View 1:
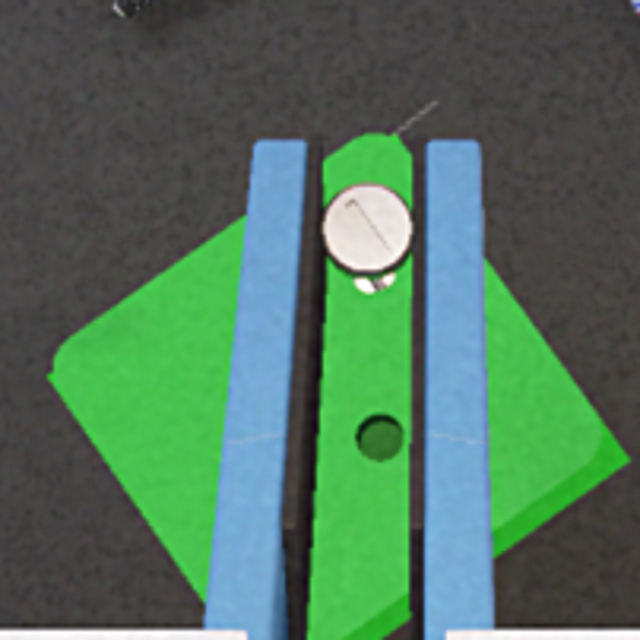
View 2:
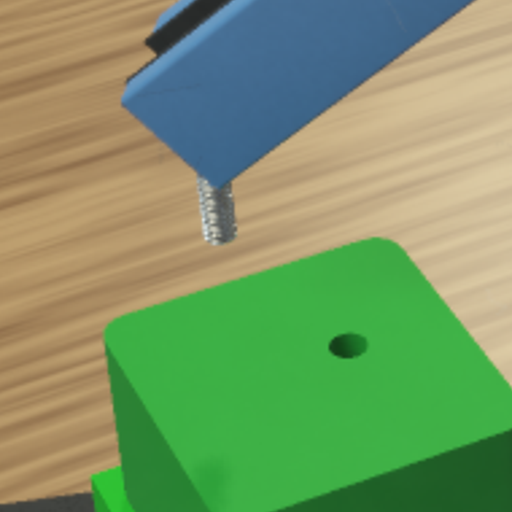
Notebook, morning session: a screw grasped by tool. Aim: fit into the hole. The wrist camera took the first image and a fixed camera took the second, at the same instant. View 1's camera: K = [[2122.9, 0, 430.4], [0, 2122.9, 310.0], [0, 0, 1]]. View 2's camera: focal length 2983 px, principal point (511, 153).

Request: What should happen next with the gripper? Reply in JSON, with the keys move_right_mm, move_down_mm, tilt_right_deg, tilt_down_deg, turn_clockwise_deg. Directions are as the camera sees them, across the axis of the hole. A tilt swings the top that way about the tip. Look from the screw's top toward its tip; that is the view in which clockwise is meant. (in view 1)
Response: {"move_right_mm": 0.2, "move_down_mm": 10.7, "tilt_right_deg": 0, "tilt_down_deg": 1, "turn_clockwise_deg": 0}
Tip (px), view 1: (373, 270)
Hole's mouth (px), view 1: (379, 437)
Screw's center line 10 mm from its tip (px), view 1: (370, 247)
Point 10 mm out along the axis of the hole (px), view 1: (376, 429)
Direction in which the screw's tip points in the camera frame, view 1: [-0.01, 0.13, 0.99]
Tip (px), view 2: (220, 235)
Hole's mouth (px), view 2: (348, 345)
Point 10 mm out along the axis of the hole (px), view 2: (341, 256)
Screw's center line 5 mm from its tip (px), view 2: (215, 189)
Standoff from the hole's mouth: 11 mm
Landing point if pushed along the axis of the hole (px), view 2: (231, 338)
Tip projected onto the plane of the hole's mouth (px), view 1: (377, 292)
